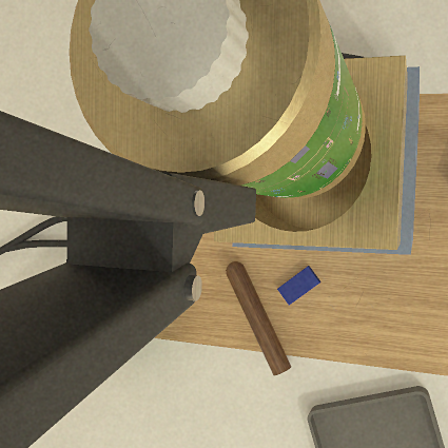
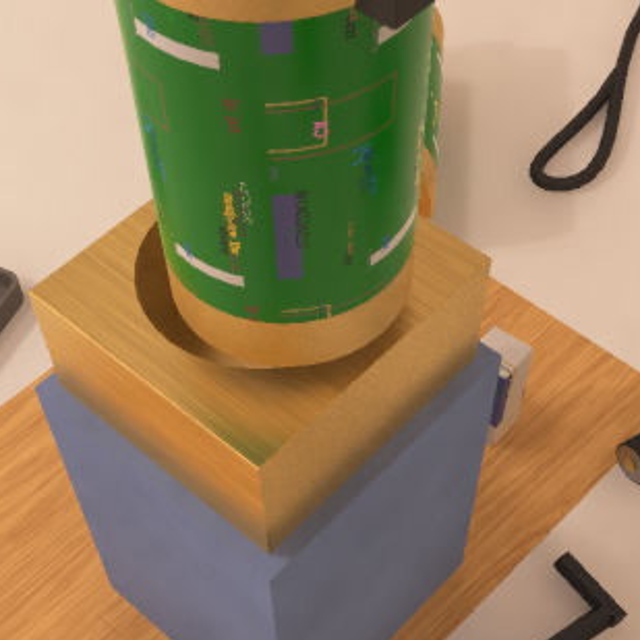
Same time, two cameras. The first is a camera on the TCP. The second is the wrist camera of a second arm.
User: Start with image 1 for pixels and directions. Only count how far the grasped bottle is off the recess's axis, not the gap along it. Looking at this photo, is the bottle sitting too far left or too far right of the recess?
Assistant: It's sitting too far right.
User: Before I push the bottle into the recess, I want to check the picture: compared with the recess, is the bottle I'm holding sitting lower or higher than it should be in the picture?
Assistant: higher
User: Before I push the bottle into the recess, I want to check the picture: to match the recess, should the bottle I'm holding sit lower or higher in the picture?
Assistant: lower
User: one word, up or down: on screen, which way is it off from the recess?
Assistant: up
